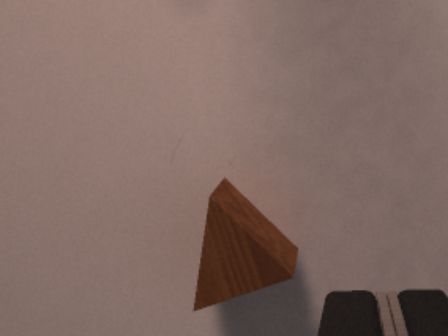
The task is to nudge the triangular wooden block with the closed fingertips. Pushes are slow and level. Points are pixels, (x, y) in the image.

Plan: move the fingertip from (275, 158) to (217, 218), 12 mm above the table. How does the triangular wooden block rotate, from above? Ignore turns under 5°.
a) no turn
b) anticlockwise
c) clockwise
b
